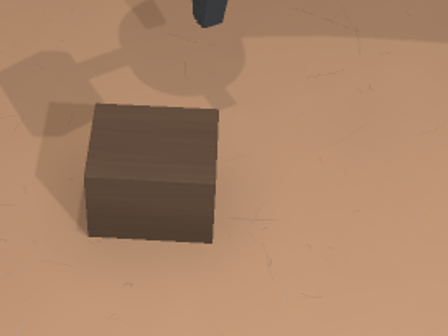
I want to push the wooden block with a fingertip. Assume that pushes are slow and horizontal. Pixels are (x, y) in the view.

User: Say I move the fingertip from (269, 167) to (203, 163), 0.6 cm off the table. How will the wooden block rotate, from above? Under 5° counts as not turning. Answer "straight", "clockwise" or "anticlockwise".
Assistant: anticlockwise
